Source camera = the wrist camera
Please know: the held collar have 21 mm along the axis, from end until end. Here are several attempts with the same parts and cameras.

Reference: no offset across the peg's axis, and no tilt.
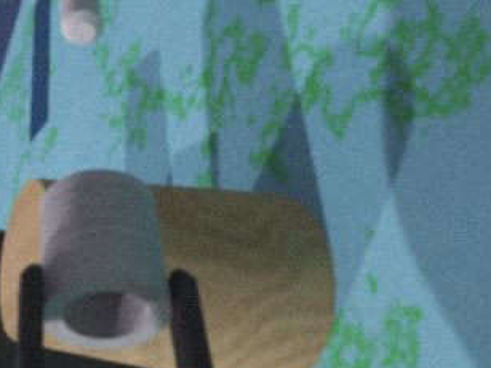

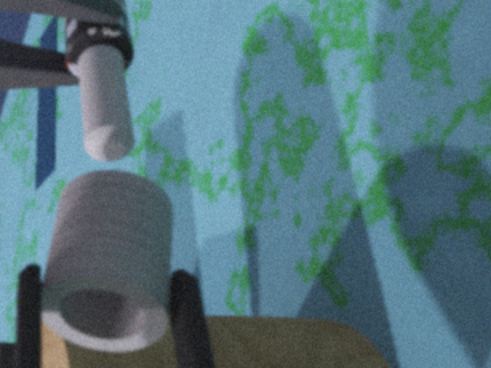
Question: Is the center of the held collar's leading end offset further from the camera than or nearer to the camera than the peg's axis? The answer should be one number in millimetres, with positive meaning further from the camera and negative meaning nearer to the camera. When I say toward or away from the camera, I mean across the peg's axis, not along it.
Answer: 0.7

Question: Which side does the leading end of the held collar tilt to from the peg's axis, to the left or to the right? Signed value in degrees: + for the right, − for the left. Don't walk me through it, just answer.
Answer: 10.6

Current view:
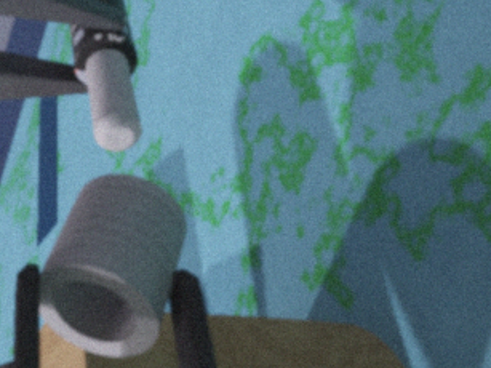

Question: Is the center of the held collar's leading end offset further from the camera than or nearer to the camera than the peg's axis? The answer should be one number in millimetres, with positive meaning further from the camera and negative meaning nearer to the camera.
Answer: 1.4

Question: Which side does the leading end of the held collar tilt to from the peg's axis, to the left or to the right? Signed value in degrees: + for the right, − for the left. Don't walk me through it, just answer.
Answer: 21.5
